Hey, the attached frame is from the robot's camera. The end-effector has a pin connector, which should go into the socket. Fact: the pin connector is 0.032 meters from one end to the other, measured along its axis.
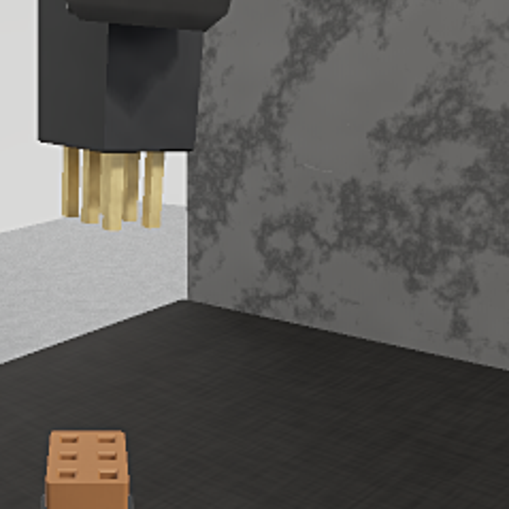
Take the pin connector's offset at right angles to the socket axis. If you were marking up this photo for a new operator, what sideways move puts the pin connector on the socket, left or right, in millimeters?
Left, 2.3 mm
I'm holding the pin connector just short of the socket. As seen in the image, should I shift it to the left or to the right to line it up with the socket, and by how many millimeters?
To the left, 2.3 mm
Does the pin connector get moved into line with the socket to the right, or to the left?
left
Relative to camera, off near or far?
Far
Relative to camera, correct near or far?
Near
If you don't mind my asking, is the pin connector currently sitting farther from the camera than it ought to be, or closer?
farther
